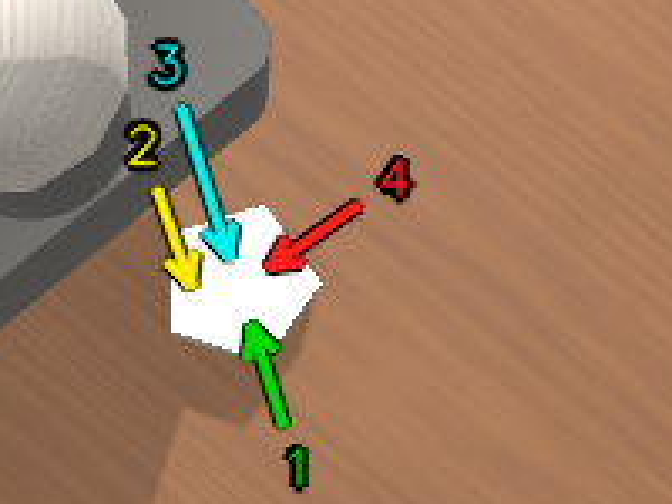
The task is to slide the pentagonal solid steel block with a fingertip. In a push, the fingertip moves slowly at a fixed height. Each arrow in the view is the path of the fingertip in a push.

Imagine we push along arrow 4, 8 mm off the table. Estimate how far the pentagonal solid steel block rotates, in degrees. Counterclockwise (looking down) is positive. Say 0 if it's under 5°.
0
